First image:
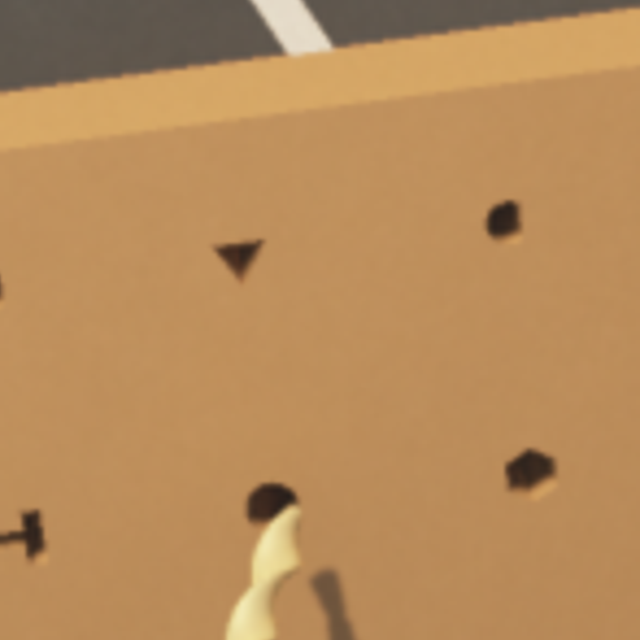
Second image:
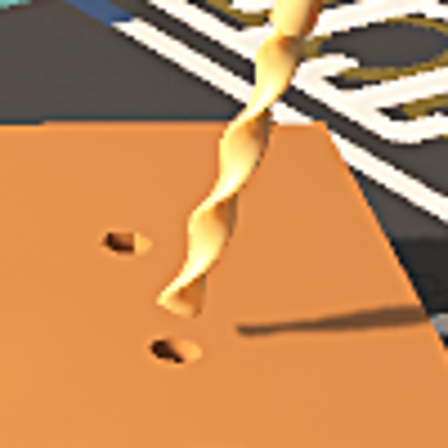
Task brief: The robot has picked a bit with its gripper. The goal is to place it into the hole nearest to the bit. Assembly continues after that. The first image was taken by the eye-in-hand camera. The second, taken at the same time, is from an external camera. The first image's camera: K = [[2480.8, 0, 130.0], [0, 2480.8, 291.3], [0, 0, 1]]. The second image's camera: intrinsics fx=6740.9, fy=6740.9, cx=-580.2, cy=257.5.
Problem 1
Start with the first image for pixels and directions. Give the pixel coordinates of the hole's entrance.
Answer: (272, 507)
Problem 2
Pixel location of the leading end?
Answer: (290, 525)
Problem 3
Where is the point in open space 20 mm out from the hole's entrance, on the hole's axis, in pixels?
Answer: (286, 608)
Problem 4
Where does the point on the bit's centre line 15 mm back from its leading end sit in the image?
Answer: (253, 630)
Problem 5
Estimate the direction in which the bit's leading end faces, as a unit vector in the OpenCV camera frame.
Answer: [0.25, -0.48, 0.84]
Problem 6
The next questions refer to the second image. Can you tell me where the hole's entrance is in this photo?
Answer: (175, 350)
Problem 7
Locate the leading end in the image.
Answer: (179, 307)
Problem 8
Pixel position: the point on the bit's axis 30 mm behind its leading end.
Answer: (278, 58)
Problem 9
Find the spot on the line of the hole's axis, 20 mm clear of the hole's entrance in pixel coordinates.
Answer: (195, 151)
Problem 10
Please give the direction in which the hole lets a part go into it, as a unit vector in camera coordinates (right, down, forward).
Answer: [-0.04, 0.90, 0.44]
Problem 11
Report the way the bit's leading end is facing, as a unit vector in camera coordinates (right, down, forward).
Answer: [-0.22, 0.74, 0.64]
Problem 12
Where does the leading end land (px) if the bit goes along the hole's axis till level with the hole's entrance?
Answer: (175, 343)
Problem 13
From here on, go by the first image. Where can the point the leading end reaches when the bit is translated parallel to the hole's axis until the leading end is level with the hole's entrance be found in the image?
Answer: (287, 508)
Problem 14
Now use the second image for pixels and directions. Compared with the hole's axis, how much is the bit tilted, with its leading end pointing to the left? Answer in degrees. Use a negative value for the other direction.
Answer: 12
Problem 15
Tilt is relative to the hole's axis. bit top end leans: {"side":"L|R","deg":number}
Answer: {"side":"R","deg":12}
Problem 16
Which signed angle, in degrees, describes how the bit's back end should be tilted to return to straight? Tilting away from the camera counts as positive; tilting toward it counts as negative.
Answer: +13°
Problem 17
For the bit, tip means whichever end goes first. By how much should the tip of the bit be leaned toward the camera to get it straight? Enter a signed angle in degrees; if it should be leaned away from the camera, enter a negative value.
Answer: 13°
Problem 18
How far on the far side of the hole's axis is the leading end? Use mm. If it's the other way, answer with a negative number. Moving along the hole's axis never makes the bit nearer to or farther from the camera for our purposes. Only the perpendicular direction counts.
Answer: 1.3
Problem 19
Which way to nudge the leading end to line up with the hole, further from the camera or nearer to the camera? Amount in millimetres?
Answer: nearer, 1.3 mm
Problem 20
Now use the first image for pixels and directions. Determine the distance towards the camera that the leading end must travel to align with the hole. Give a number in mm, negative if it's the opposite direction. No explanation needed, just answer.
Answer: 0.3
